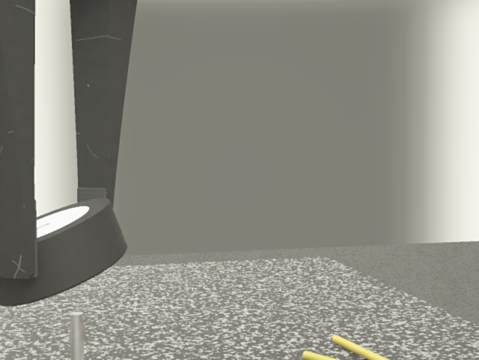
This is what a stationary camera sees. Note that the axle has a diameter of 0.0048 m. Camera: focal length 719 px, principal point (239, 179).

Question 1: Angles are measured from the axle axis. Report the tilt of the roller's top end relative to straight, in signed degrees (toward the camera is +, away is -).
+4°
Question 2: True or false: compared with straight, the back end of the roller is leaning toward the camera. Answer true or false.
true
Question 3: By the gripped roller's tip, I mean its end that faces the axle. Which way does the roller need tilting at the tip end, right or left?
Left
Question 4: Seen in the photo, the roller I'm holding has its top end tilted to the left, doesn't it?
Yes
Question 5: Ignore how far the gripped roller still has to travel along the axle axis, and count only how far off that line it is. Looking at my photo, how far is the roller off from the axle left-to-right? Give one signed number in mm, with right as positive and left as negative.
-4.5 mm
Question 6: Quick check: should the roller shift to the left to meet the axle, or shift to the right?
It should shift to the right.
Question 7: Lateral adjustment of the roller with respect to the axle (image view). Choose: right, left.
Right
